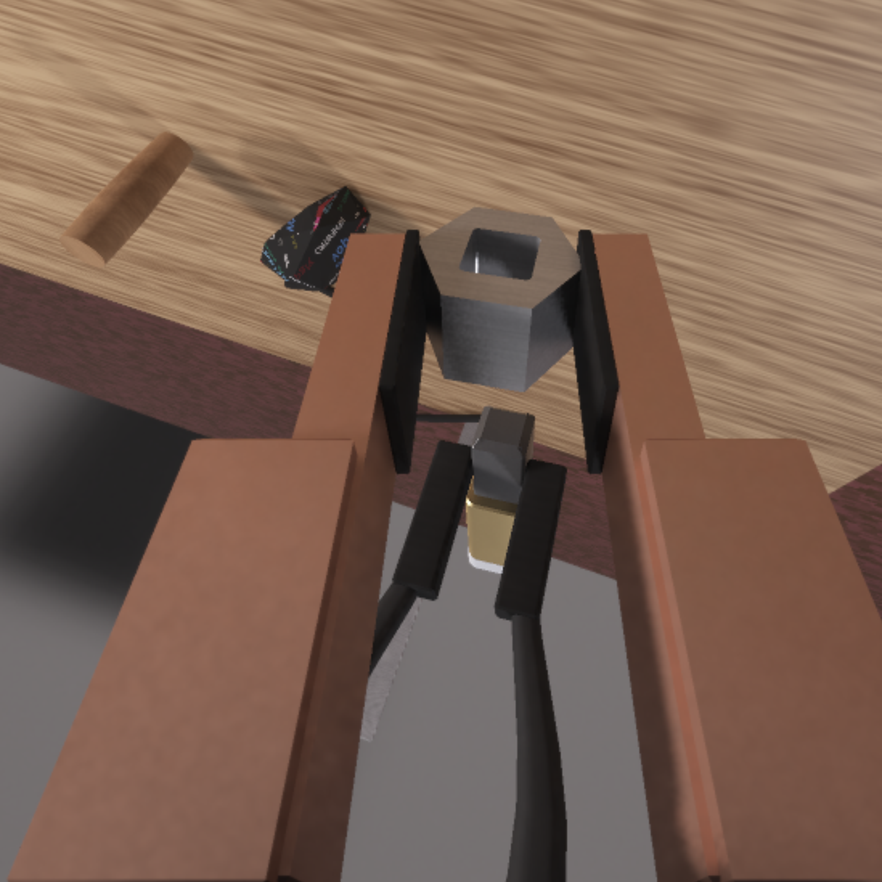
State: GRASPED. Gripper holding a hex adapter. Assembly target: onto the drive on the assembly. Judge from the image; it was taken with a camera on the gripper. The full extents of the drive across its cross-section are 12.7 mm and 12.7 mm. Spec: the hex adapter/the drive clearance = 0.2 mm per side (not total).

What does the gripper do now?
Swing the hex adapter's back end 2.0 deg to the left, pivoting on its leading end. Roll it 3.1 deg clockwise, as seen from its back end. Shift the hex adapter 2 mm to the right and 3 mm toward the viewer. Then push it straight on.
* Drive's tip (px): [503, 426]
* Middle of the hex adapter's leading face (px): [496, 337]
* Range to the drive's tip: 14.9 cm
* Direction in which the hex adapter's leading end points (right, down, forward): [-0.04, 0.73, 0.68]
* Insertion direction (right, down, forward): [0.00, 0.73, 0.68]
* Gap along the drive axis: 26 mm
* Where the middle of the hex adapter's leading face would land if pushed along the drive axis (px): [497, 414]
